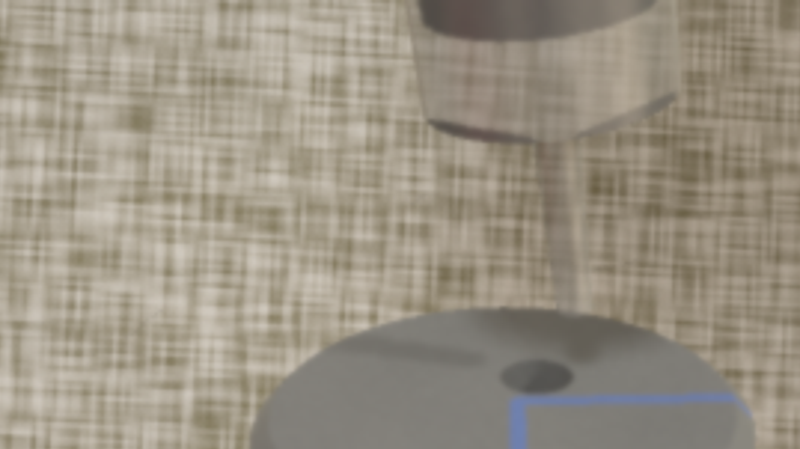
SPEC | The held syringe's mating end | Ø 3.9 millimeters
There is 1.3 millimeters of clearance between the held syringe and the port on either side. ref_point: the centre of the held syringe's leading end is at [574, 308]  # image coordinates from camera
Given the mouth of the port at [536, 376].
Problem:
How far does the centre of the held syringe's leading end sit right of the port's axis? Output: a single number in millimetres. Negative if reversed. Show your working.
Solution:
Tip at [574, 308], port at [536, 376]
Gap along the axis ≈ 6.2 mm
Pushed straight in, it lands at [574, 375]
Its miss has a component of 38.2 px right
Scale that way ≈ 11.38 px/mm
Offset = 38.2 / 11.38 = 3.4 mm
=> 3.4
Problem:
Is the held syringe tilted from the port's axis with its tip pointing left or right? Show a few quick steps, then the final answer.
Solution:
Tip at [574, 308]
20 mm back along its center line: [548, 67]
If it were straight, that would be at [574, 66]
The difference has a component of 26.2 px left
At about 12.82 px/mm, that's 26.2 / 12.82 = 2.0 mm
Its tail end leans asin(2.0 / 20) = 6° that way, so its tip points right
=> right
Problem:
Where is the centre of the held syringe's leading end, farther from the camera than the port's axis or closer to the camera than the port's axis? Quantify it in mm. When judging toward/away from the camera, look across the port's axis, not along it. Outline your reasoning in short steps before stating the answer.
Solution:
Tip at [574, 308], port at [536, 376]
Gap along the axis ≈ 6.2 mm
Pushed straight in, it lands at [574, 375]
Its miss has a component of 1.1 px farther from the camera
Scale that way ≈ 5.3 px/mm
Offset = 1.1 / 5.3 = 0.2 mm
=> 0.2 mm farther
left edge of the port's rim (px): [500, 376]
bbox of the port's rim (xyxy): [500, 360, 573, 394]
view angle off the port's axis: 63 deg
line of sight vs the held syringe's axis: 65 deg
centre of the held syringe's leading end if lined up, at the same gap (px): [535, 309]
